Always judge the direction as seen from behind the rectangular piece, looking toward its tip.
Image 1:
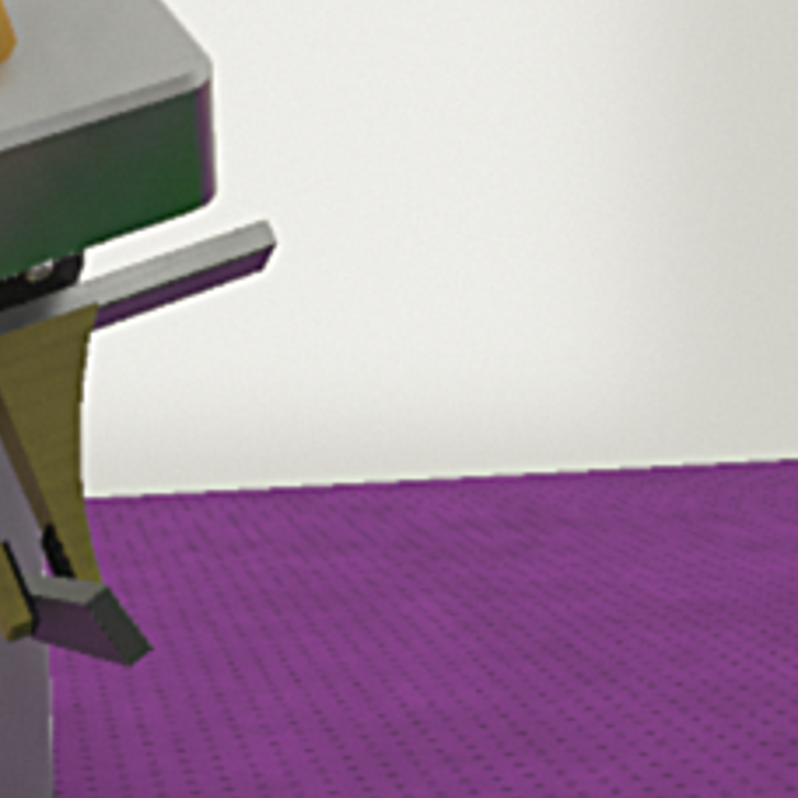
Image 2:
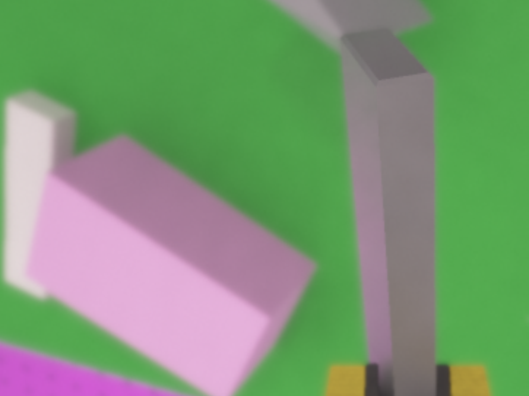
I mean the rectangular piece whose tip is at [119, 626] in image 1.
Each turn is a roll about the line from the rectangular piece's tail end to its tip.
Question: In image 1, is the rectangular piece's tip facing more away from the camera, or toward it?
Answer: Toward
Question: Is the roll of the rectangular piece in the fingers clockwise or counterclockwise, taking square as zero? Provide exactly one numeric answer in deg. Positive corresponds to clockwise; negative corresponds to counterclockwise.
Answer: 16
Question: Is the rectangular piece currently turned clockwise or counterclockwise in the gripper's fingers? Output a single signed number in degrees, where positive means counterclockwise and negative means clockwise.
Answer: -16
